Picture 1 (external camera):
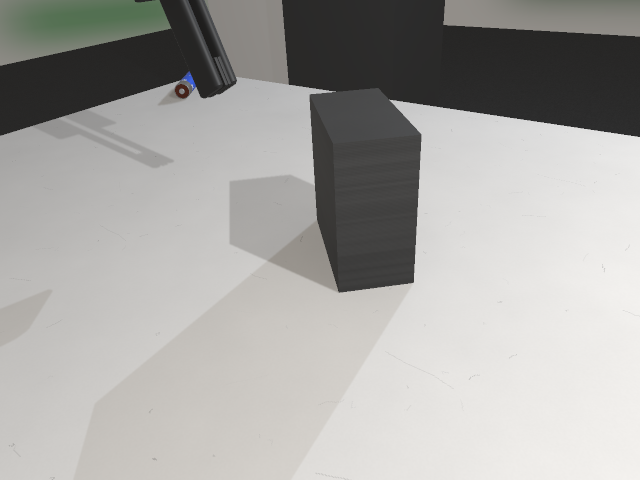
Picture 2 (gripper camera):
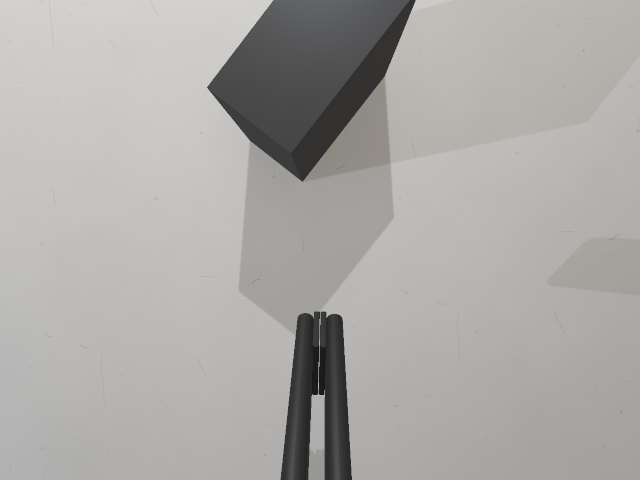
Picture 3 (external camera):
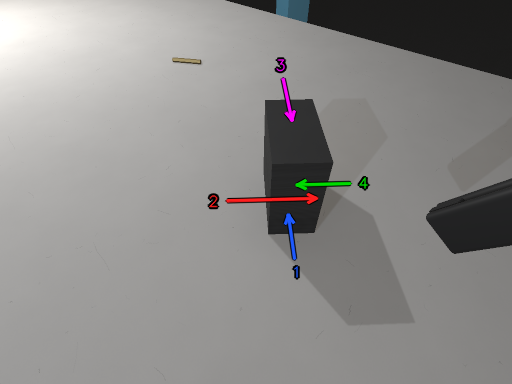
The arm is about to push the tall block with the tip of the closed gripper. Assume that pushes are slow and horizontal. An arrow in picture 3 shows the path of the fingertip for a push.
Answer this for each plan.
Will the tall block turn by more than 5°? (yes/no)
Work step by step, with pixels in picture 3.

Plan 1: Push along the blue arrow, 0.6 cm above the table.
Center of mass: [290, 167]
Path: [294, 258] to [288, 215]
Looking along the push, its line passes 0.1 cm left of the center of mass.
That leaves almost no lever to turn it.
Answer: no
